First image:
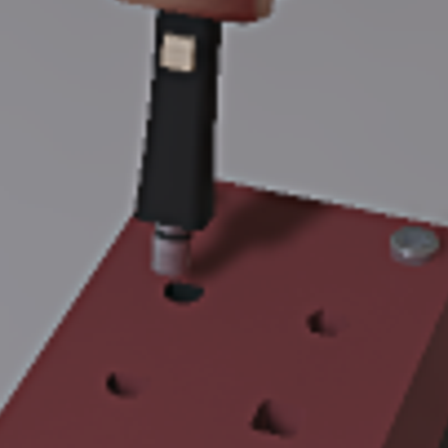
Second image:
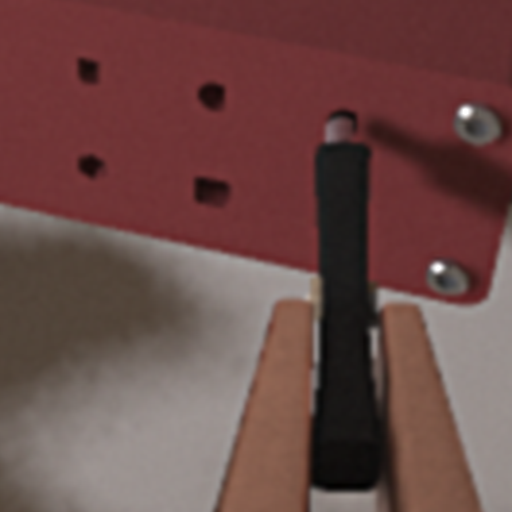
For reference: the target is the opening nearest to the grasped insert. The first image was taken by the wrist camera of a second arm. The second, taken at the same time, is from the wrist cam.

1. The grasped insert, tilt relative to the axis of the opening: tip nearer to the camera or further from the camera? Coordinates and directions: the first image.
nearer

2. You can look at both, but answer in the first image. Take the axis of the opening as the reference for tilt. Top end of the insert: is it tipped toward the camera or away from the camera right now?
away

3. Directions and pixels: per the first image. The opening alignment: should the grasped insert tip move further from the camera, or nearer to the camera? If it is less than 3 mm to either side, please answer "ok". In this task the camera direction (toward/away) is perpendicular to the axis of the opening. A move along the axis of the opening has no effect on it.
ok

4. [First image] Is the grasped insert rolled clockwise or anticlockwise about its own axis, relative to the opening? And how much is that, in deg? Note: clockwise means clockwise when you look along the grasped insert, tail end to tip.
Can't tell exactly from this view: somewhere between 16 degrees clockwise and 13 degrees anticlockwise. I'd look again from closer, or from another side.

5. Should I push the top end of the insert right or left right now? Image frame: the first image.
Left

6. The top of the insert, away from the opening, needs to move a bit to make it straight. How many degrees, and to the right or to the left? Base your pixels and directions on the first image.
5° to the left
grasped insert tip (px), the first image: (170, 268)
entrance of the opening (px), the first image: (183, 291)
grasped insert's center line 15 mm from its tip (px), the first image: (181, 132)
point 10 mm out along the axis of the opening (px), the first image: (182, 212)
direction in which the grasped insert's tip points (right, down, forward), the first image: [-0.09, 0.85, 0.52]
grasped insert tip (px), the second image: (342, 129)
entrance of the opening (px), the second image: (345, 123)
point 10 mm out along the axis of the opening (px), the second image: (327, 182)
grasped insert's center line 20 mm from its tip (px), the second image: (343, 266)
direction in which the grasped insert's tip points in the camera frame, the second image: [0.01, -0.57, 0.82]
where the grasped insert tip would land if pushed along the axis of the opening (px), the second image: (346, 114)
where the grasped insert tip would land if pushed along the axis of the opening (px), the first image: (171, 288)
